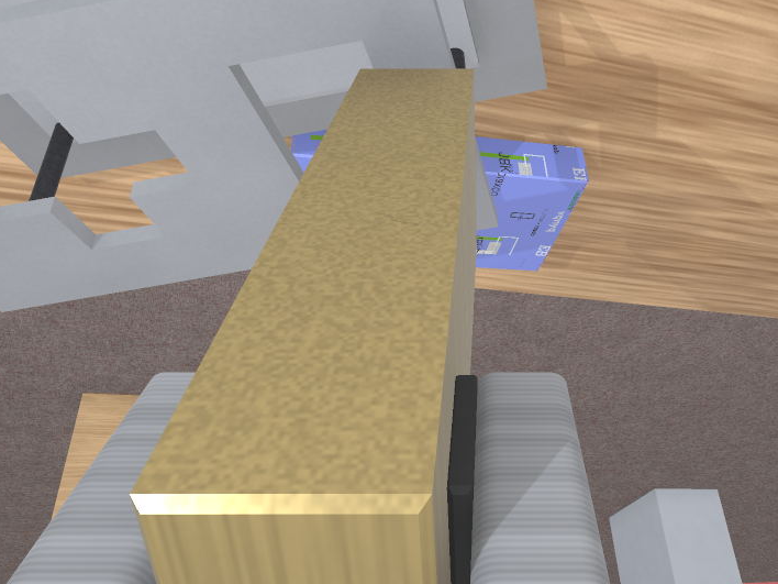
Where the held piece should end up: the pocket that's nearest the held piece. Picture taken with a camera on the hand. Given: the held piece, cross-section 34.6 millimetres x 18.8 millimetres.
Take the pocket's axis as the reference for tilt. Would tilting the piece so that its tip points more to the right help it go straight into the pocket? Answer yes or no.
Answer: no
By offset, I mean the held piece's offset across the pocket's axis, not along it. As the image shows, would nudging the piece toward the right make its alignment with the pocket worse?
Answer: Yes
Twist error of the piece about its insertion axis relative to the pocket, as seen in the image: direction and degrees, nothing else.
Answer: clockwise 10°
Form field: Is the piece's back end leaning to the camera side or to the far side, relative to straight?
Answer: The back end leans 25° to the camera side.
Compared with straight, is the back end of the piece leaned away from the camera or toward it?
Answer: Toward the camera
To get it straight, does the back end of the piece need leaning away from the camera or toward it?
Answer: Away from the camera
